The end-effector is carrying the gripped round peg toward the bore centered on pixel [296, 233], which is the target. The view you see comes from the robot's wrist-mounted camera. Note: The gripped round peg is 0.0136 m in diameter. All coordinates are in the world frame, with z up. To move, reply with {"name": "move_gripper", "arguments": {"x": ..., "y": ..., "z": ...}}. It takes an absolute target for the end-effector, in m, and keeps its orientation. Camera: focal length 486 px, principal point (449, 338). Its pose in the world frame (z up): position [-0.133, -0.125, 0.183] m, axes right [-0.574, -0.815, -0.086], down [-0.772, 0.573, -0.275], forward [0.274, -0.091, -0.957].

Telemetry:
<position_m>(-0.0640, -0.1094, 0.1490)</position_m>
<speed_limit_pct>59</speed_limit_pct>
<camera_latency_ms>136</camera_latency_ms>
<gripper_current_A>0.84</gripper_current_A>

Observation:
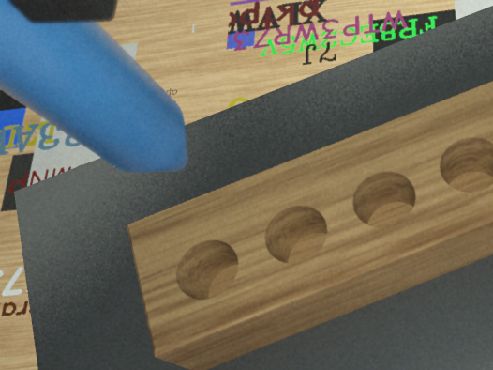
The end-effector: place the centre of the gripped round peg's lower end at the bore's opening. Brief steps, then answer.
Now at (-0.0640, -0.1094, 0.1490)
Move by (-0.0054, -0.0082, -0.0273)
x: -0.0640 - 0.0054 = -0.0694
y: -0.1094 - 0.0082 = -0.1176
z: 0.1490 - 0.0273 = 0.1217
=> {"name": "move_gripper", "arguments": {"x": -0.0694, "y": -0.1176, "z": 0.1217}}
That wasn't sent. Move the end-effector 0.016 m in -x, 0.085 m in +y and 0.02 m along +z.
{"name": "move_gripper", "arguments": {"x": -0.0800, "y": -0.0244, "z": 0.1690}}
